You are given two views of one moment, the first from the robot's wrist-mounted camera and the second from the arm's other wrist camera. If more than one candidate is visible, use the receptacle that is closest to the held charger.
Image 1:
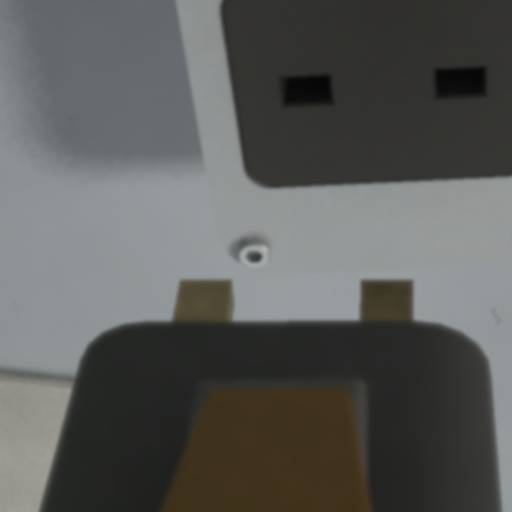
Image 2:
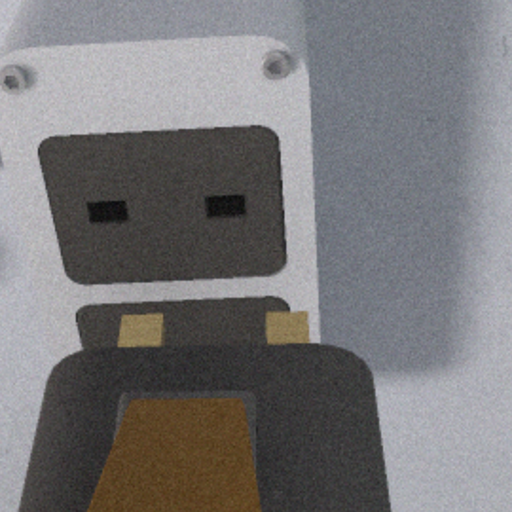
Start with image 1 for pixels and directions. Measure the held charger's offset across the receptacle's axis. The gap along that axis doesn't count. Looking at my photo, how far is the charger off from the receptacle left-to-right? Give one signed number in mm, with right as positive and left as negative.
-10 mm
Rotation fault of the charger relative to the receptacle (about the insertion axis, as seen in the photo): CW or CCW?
CW
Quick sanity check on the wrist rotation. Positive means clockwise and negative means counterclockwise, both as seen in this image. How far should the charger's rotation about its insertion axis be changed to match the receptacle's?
-3°
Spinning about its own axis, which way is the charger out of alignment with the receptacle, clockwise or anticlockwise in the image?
It's out clockwise.
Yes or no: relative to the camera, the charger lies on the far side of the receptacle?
Yes
